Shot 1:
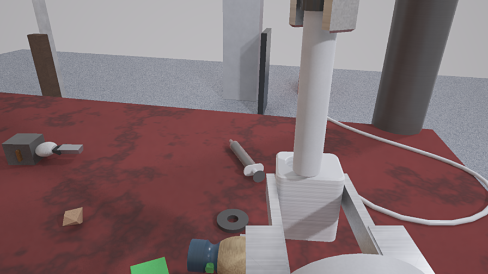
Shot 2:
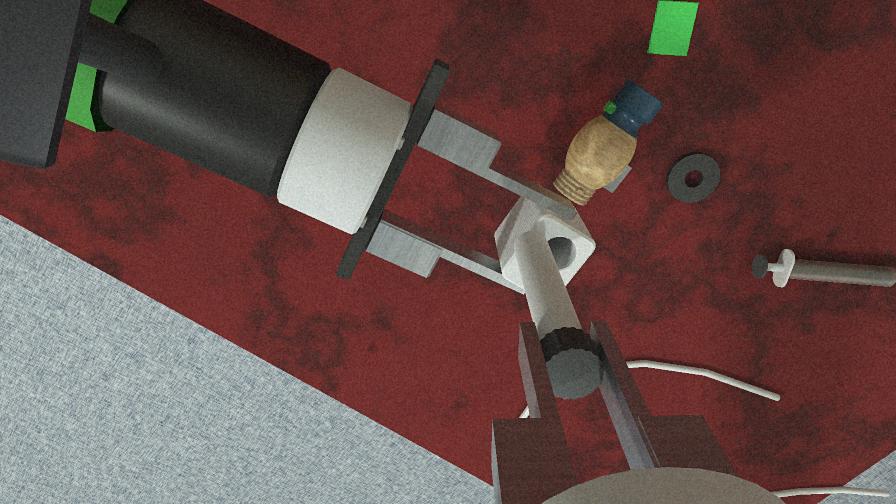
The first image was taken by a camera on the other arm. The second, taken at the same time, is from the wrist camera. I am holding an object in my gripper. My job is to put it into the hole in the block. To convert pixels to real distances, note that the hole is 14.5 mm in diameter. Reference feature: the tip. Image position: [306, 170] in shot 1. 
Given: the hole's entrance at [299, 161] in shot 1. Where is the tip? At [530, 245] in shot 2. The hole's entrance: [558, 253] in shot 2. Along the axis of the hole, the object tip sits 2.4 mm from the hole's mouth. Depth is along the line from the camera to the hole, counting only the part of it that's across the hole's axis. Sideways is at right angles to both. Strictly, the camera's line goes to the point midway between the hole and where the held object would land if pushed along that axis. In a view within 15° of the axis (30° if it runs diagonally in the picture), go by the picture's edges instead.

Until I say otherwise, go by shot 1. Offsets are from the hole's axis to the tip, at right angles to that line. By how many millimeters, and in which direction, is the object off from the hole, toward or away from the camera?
12 mm toward the camera
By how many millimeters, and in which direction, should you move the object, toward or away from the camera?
12 mm away from the camera
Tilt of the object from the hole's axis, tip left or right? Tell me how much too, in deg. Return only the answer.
0 deg
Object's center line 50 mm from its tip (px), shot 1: [316, 66]
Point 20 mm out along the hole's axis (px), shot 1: [302, 126]
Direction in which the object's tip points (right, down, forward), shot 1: [0.00, 0.90, 0.43]
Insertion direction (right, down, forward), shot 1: [0.00, 0.90, 0.43]
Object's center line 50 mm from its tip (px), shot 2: [552, 312]
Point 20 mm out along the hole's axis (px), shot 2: [568, 277]
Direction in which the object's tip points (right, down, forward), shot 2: [-0.01, -0.43, 0.90]
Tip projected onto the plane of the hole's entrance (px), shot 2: [529, 242]
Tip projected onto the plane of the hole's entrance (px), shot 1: [305, 175]
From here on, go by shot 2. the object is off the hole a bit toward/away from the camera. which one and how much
toward, 9 mm
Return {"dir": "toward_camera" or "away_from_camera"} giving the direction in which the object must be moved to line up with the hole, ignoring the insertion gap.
{"dir": "away_from_camera"}
